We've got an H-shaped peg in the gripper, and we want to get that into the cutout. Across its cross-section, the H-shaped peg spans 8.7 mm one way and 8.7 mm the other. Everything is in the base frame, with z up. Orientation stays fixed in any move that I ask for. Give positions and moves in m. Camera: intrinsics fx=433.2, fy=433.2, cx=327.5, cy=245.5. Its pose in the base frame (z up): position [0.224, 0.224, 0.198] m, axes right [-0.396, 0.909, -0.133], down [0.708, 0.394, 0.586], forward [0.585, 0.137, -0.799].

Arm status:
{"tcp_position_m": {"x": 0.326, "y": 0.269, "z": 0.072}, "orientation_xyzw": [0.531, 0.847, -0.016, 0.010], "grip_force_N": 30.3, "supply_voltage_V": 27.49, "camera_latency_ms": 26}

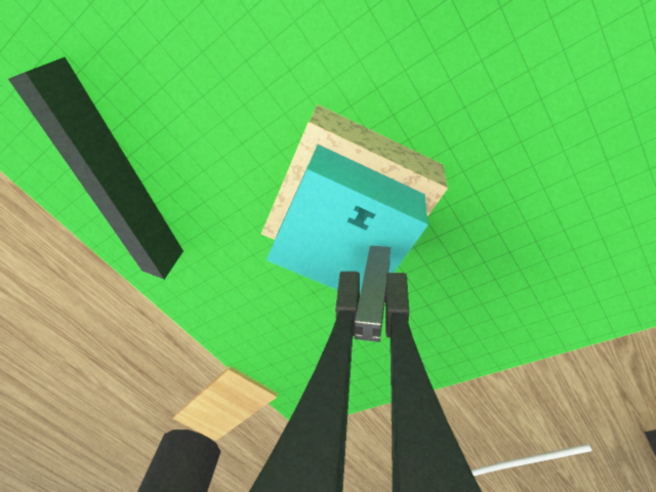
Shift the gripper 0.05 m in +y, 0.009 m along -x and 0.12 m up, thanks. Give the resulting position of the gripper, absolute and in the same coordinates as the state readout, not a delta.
{"x": 0.317, "y": 0.319, "z": 0.192}

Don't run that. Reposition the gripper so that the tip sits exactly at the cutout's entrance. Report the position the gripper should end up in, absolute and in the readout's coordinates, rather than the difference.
{"x": 0.315, "y": 0.254, "z": 0.070}
